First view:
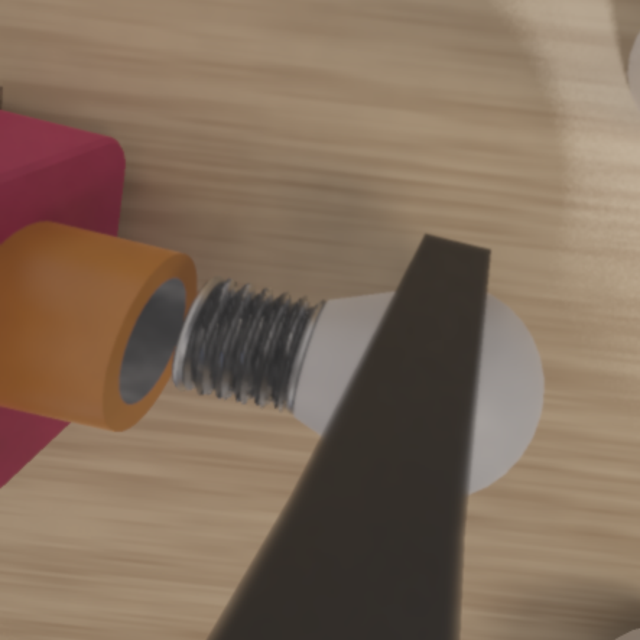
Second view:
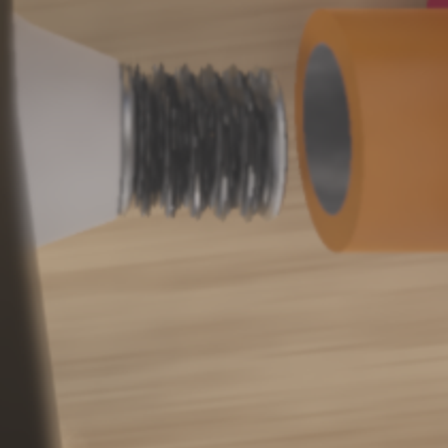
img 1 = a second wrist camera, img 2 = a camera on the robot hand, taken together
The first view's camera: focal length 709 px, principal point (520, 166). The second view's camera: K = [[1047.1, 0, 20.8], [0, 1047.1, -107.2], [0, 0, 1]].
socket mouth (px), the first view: (155, 339)
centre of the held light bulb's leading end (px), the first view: (197, 331)
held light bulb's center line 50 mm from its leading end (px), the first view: (530, 406)
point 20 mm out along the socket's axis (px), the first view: (291, 371)
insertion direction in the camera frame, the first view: [-0.97, -0.24, -0.04]
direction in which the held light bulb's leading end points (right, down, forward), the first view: [-0.97, -0.25, -0.09]
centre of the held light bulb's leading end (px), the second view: (272, 143)
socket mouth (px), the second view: (325, 127)
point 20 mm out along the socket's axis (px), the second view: (139, 127)
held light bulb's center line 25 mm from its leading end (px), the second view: (42, 135)
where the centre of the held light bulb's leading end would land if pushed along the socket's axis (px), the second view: (321, 143)
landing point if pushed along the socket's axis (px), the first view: (160, 322)
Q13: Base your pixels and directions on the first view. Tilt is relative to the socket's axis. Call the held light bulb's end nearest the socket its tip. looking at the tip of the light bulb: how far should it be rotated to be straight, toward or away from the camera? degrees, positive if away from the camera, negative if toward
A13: +2°
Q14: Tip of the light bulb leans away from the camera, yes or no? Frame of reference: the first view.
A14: No
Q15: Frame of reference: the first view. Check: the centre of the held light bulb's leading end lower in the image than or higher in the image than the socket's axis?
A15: higher
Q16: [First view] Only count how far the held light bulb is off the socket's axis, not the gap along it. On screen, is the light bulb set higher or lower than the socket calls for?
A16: higher
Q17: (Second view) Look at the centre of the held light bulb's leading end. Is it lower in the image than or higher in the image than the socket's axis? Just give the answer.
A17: lower
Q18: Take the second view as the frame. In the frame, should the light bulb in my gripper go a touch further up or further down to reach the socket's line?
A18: up
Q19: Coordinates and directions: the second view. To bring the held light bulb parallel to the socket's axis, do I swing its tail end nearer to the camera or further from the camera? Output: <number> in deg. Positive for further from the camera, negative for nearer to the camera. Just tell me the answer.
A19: -1
